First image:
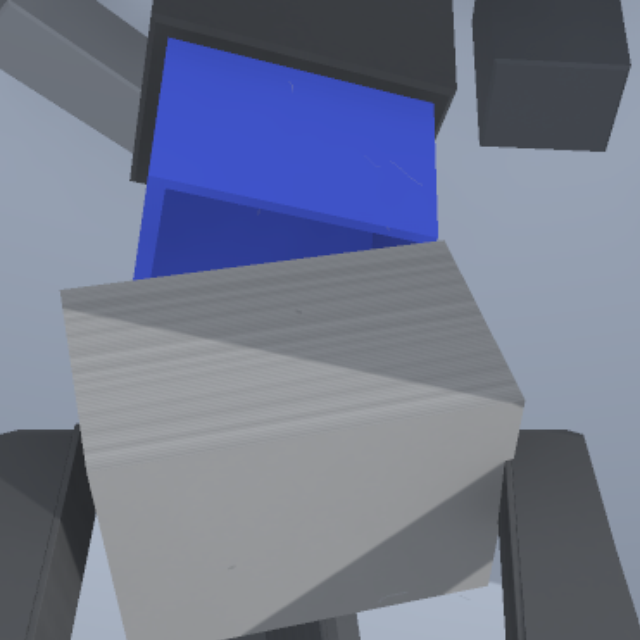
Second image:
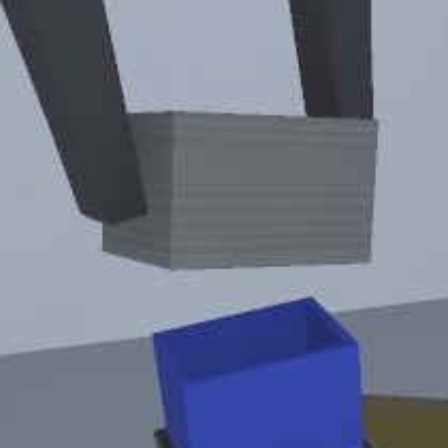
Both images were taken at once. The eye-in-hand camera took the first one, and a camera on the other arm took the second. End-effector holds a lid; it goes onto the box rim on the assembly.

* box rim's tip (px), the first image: (277, 273)
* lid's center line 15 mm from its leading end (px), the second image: (236, 164)
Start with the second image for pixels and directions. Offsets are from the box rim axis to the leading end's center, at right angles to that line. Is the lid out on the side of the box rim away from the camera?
Yes
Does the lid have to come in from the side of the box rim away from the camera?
Yes
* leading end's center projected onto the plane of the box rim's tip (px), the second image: (241, 335)
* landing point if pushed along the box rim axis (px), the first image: (271, 259)
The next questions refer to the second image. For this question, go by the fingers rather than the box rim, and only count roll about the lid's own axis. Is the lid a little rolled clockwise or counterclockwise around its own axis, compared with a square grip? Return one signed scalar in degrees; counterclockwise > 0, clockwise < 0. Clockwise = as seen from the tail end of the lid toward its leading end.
-3
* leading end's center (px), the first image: (264, 367)
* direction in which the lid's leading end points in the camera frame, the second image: [-0.02, 0.98, 0.17]
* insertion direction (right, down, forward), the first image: [-0.01, -0.87, 0.49]
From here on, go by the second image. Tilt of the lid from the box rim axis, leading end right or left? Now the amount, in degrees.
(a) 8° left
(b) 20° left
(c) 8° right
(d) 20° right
a
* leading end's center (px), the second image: (232, 257)
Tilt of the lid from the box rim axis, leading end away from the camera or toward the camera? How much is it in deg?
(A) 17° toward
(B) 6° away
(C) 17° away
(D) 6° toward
A
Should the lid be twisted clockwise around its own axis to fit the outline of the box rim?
yes
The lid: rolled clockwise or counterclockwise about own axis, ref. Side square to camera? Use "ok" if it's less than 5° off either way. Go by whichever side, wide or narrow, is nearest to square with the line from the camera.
counterclockwise
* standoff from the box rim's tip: 14 mm
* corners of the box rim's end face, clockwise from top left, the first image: (148, 175), (438, 238), (383, 353), (129, 306)
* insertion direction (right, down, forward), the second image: [0.13, 0.89, 0.44]
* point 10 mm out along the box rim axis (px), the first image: (273, 347)
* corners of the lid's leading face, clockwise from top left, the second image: (101, 252), (282, 247), (370, 263), (170, 270)
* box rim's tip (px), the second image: (251, 338)
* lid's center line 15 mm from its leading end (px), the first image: (297, 476)
